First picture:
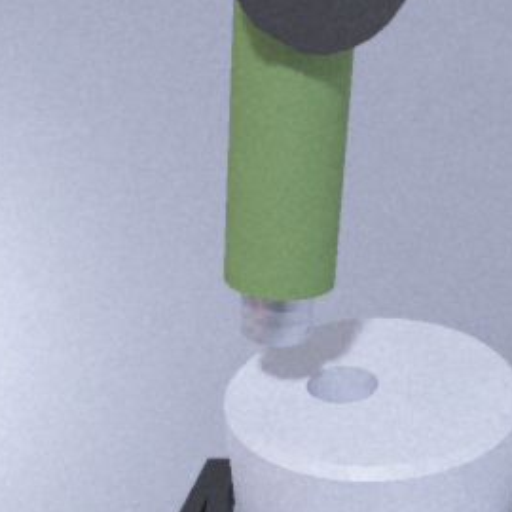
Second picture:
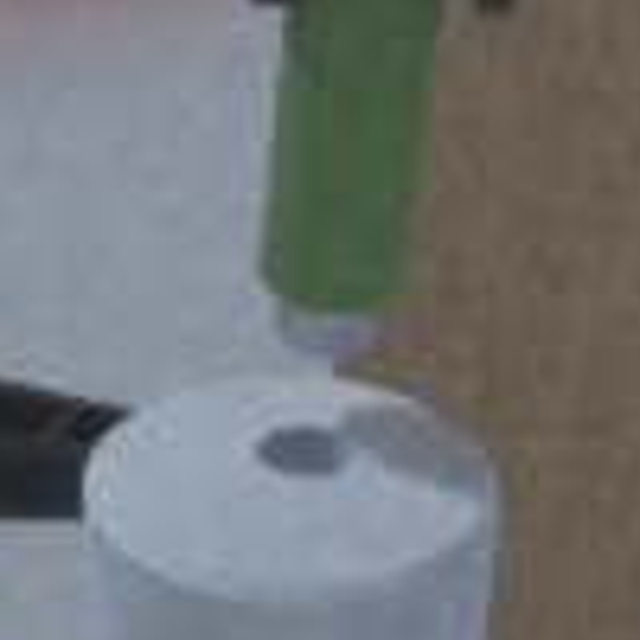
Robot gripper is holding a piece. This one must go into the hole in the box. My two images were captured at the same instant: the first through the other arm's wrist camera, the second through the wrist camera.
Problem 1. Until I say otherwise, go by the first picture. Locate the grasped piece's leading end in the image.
[276, 332]

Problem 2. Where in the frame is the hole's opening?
[342, 384]

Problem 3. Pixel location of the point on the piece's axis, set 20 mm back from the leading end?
[286, 154]

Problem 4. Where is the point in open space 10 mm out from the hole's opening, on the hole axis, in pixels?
[338, 306]

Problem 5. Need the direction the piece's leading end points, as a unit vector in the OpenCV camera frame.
[-0.06, 0.90, 0.44]

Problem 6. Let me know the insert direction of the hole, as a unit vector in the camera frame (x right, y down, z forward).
[0.07, 0.85, 0.52]

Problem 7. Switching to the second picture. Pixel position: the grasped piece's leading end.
[321, 332]

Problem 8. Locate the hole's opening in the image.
[306, 451]

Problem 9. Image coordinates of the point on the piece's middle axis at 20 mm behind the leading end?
[348, 129]

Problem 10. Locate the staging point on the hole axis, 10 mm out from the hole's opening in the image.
[312, 346]

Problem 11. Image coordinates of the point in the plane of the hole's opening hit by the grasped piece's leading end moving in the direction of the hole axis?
[317, 409]

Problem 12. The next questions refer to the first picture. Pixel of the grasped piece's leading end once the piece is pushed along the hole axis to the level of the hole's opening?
[280, 390]

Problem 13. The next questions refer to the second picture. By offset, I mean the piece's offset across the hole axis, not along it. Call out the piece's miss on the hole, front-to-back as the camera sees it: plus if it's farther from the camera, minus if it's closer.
+7 mm

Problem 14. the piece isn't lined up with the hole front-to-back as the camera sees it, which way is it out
back, away from the camera

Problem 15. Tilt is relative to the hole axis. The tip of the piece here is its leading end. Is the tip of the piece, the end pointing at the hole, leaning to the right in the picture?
No

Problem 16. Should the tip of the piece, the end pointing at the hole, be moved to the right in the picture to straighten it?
Yes

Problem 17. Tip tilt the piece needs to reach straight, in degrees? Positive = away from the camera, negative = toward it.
-8°

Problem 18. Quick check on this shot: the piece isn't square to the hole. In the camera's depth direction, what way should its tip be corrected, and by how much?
Toward the camera, 8°

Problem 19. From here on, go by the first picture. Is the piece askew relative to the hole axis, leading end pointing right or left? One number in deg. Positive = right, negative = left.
-7

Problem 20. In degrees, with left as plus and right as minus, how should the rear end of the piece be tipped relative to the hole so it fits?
+7°
